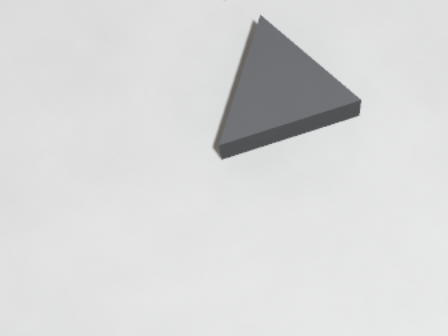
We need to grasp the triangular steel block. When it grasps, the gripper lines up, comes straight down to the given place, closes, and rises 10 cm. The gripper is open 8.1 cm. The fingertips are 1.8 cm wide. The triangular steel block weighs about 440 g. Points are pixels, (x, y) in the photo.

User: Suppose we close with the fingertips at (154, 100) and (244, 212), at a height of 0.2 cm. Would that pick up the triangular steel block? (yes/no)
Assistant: no
